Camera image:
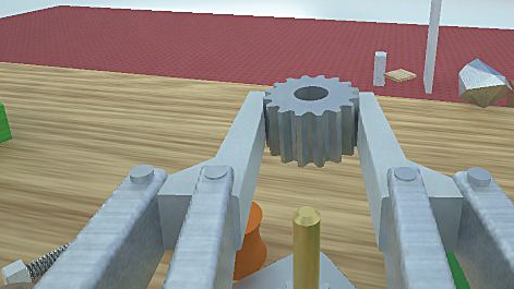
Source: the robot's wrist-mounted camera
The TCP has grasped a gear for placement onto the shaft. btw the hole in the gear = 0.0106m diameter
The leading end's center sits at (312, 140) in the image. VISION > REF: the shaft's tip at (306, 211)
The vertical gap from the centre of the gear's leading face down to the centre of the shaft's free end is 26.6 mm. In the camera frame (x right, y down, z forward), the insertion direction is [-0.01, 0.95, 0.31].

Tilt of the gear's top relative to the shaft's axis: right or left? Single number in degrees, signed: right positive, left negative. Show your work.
Leading end at (312, 140)
10 mm back along its center line: (311, 112)
If it were straight, that would be at (313, 111)
The difference has a component of 1.4 px left
At about 3.23 px/mm, that's 1.4 / 3.23 = 0.4 mm
Its top leans asin(0.4 / 10) = 2° that way, so its leading end points right
Final answer: -2
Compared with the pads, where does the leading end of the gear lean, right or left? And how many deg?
Right, 2 degrees
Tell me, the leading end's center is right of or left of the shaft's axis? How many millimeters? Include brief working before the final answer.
Leading end at (312, 140), shaft at (306, 211)
Gap along the axis ≈ 26.6 mm
Pushed straight on, it lands at (312, 210)
Its miss has a component of 5.5 px right
Scale that way ≈ 2.96 px/mm
Offset = 5.5 / 2.96 = 1.9 mm
Final answer: Right, 1.9 mm
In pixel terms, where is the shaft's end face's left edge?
(298, 211)
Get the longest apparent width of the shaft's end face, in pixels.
16 px
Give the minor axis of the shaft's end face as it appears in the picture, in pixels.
11 px
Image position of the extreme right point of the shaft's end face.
(314, 211)
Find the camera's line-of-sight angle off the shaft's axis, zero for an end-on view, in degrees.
51 degrees
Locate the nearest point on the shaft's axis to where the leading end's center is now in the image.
(307, 141)
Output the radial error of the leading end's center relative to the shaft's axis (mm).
2.0 mm
